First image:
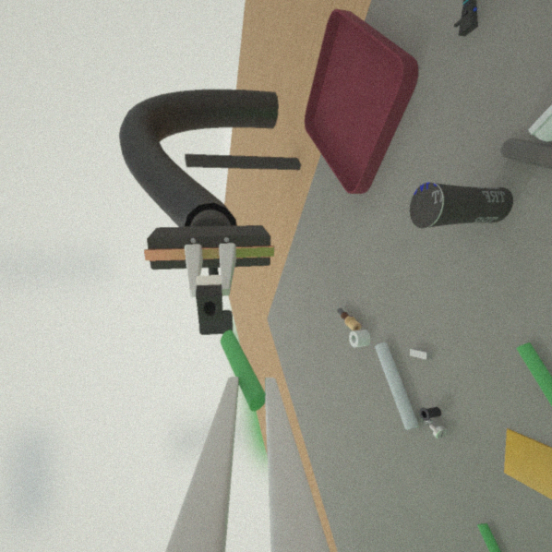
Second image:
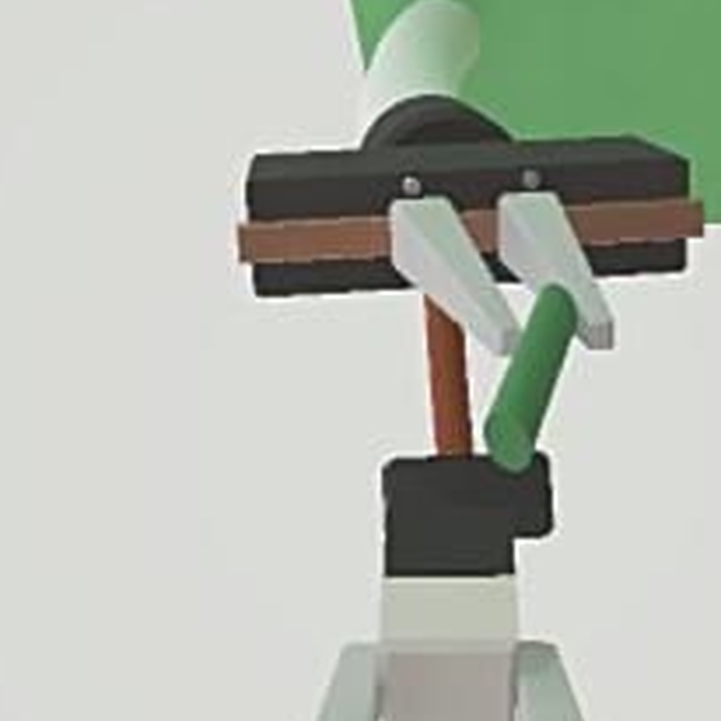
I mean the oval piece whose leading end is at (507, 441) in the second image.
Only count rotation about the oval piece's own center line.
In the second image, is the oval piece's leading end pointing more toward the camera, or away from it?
Toward

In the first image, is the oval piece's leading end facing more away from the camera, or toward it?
Away

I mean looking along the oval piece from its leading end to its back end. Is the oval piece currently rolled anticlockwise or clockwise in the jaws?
Anticlockwise
